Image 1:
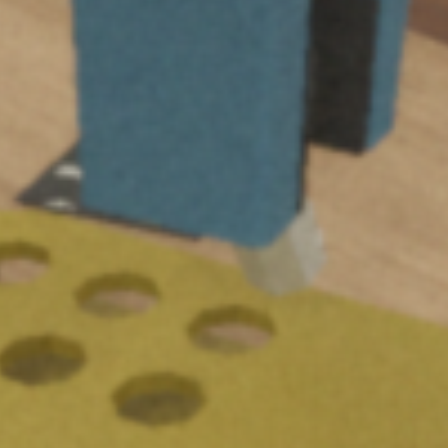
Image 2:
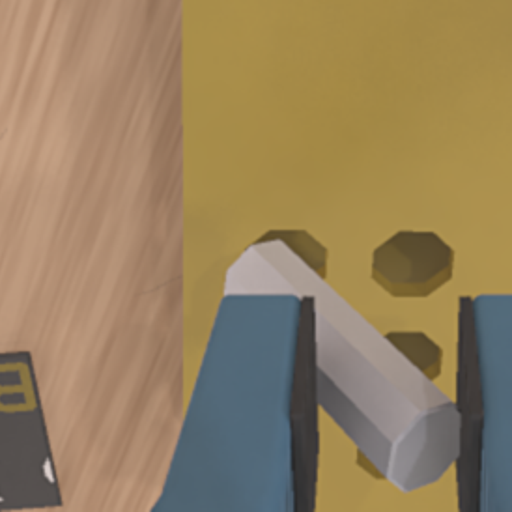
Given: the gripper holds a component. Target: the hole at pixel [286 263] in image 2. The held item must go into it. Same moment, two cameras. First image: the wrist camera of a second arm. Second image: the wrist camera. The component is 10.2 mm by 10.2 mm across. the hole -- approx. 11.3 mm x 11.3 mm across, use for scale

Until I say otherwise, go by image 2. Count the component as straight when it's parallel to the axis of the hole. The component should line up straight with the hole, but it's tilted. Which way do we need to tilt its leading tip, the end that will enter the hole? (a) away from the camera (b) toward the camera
b

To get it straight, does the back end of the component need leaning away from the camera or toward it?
Away from the camera

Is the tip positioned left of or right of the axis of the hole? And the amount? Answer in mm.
left, 3.5 mm

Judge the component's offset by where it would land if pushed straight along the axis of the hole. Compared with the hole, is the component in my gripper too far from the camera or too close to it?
It's too close to the camera.

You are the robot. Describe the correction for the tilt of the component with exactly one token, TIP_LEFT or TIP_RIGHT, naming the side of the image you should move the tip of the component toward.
TIP_RIGHT

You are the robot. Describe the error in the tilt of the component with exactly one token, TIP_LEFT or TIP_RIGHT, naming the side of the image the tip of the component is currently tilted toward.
TIP_LEFT
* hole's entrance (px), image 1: (231, 329)
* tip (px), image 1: (284, 258)
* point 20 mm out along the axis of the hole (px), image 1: (229, 188)
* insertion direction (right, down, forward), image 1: [0.03, 0.76, 0.65]
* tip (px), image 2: (259, 276)
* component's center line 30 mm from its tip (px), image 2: (396, 414)
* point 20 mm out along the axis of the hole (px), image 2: (285, 366)
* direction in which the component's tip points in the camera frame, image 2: [-0.57, -0.33, 0.75]
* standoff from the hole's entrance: 10.1 mm
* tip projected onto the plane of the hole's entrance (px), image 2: (260, 229)
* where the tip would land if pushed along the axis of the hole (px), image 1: (283, 327)
